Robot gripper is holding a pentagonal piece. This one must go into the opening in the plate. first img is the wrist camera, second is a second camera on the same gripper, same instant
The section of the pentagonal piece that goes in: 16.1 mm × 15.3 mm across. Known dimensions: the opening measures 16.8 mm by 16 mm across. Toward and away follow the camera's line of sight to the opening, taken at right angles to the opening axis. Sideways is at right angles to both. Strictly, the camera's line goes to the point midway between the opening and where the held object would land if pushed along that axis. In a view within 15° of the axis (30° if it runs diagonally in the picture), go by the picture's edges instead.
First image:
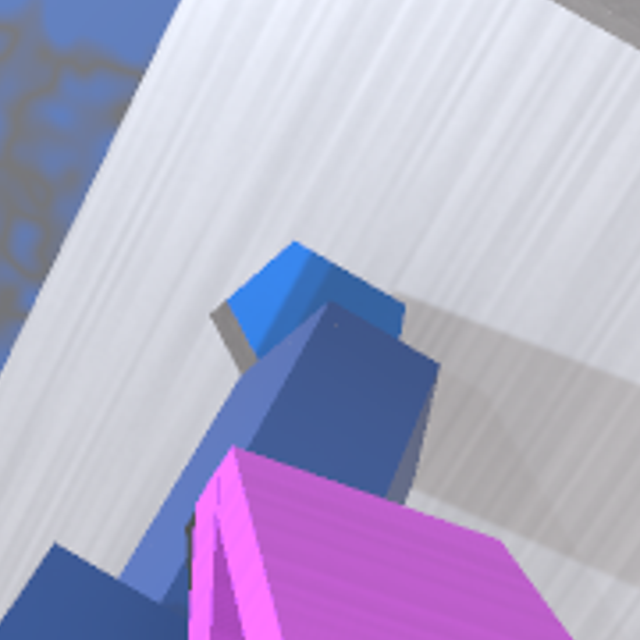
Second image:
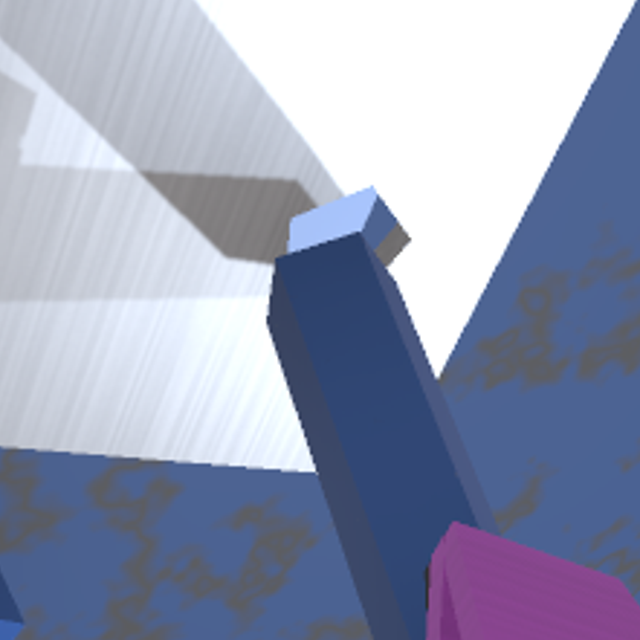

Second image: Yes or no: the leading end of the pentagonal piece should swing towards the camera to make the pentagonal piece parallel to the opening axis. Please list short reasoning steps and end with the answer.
Leading end at (327, 286)
30 mm back along its center line: (399, 478)
If it were straight, that would be at (422, 455)
The difference has a component of 10.6 px away from the camera
At about 6.31 px/mm, that's 10.6 / 6.31 = 1.7 mm
Its back end leans asin(1.7 / 30) = 3° that way, so its leading end points towards the camera
Answer: no

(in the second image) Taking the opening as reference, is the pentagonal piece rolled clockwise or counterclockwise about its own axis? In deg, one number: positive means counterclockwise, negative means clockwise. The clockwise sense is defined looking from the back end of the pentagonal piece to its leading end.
-1

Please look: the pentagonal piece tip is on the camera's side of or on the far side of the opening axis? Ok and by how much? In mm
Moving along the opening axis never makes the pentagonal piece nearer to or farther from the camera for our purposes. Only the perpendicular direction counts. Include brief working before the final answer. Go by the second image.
The second image: leading end at (327, 286), opening at (343, 248)
The first image: leading end at (343, 401), opening at (311, 340)
Let g be the gap along the axis, d the offset away from the second image's camera, and s the offset to the right in the second image
s ≈ -3.9 mm
In the second image it looks 2.8 mm out along the axis: 0.65 g + 0.76 d + 0.01 s = 2.8
In the first image it looks 2.7 mm out along the axis: 0.49 g - 0.56 d + 0.67 s = 2.7
Solving: g = 7.6 mm, d = -2.8 mm
Answer: camera's side, 2.8 mm

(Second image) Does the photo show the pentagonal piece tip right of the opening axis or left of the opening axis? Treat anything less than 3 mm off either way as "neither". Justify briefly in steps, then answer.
Leading end at (327, 286), opening at (343, 248)
Gap along the axis ≈ 7.6 mm
Pushed straight in, it lands at (306, 249)
Its miss has a component of 33.1 px left
Scale that way ≈ 8.38 px/mm
Offset = 33.1 / 8.38 = 3.9 mm
Answer: left

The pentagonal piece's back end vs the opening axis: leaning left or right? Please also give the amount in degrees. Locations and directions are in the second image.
left, 6°

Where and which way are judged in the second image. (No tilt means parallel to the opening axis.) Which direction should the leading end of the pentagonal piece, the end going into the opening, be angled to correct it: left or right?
left
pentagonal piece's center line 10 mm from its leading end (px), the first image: (320, 448)
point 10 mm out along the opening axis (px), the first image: (277, 392)
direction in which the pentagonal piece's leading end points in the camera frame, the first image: [0.26, -0.40, 0.88]
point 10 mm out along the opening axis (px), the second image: (372, 297)
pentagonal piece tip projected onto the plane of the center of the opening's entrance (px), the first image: (367, 361)
